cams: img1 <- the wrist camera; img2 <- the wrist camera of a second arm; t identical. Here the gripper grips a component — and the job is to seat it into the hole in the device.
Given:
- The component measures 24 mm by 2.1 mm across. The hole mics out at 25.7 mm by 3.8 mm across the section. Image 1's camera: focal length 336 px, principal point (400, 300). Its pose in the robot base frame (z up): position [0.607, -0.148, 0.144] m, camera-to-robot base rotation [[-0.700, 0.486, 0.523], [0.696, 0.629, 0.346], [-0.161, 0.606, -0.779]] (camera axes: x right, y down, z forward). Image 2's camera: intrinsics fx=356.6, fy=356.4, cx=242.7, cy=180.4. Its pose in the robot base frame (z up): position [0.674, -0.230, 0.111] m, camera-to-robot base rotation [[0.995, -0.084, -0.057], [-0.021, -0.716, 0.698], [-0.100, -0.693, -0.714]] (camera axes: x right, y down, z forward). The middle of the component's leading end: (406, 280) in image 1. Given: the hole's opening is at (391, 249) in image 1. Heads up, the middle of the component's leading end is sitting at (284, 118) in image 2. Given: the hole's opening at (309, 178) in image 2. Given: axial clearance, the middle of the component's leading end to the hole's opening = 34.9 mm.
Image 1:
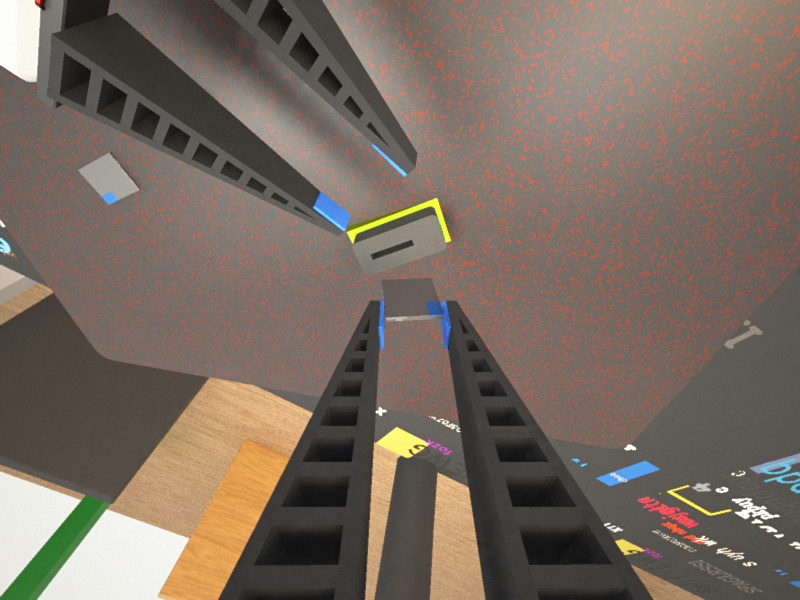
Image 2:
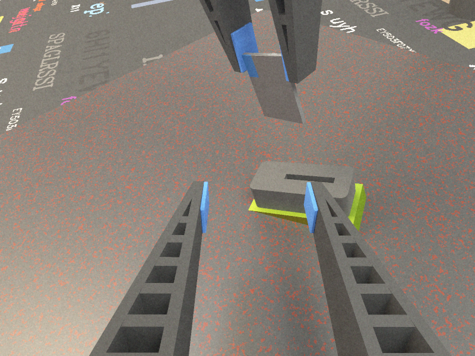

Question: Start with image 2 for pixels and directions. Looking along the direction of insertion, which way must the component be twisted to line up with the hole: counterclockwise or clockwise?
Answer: counterclockwise
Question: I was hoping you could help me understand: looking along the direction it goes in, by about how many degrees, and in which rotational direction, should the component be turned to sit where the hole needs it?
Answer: 22° counterclockwise
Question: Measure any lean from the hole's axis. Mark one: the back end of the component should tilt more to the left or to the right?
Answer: right
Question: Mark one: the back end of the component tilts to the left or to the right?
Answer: left
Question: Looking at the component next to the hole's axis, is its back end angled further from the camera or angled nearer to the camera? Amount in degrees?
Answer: further, 2 degrees
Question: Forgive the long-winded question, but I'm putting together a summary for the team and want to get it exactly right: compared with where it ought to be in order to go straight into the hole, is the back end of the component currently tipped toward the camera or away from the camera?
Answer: Away
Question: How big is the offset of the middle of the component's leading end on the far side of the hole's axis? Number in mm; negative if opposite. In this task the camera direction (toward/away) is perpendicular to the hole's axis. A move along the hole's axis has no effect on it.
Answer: 5
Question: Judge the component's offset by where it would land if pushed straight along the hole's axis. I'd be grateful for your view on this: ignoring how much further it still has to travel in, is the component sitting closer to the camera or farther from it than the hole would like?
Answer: farther
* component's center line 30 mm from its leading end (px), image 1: (414, 315)
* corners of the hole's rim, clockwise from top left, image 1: (370, 254), (411, 239), (414, 245), (372, 259)
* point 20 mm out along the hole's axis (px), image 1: (391, 266)
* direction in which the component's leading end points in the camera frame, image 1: [-0.09, -0.53, 0.85]
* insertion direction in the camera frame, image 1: [0.00, -0.56, 0.83]
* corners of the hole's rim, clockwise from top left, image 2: (286, 173), (335, 177), (333, 183), (284, 178)
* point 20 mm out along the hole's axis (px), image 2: (303, 147)
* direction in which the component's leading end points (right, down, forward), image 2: [0.35, 0.72, 0.60]
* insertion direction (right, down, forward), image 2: [0.26, 0.72, 0.65]
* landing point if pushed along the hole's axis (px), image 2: (296, 174)
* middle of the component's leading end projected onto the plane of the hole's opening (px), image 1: (405, 249)
